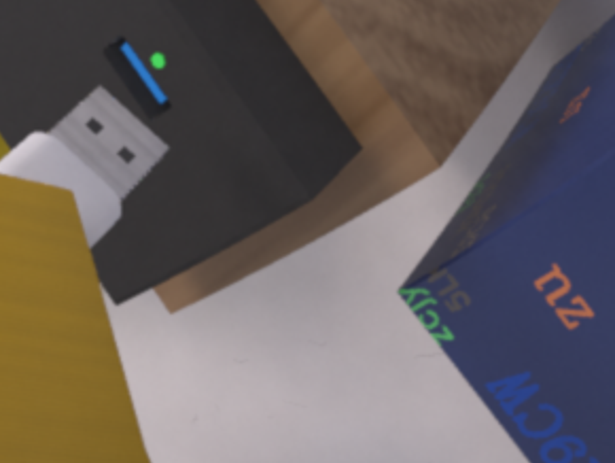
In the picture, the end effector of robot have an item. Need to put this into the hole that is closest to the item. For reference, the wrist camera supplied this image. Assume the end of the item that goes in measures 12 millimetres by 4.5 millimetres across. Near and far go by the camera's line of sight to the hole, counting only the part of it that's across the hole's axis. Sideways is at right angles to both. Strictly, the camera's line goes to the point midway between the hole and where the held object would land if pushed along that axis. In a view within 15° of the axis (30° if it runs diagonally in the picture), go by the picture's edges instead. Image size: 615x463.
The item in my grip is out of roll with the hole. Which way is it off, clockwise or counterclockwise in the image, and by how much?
Counterclockwise, by 10°.

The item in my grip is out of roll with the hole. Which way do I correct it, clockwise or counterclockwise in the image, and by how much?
Clockwise, by 10°.

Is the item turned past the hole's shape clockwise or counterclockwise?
counterclockwise

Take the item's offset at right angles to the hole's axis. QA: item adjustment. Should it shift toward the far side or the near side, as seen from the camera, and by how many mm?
Far side, 6 mm

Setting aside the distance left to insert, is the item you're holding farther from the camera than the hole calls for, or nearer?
Nearer

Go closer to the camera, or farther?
Farther.

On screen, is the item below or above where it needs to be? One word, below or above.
below

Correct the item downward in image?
No

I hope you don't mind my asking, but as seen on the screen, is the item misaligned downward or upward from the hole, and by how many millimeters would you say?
Downward, 5 mm

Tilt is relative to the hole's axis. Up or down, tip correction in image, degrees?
Down 9°

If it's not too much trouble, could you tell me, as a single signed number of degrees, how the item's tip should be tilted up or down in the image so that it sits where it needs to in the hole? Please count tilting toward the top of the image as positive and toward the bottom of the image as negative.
-9°

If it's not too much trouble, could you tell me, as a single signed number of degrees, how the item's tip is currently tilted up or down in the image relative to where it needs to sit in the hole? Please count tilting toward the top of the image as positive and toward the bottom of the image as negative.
+9°
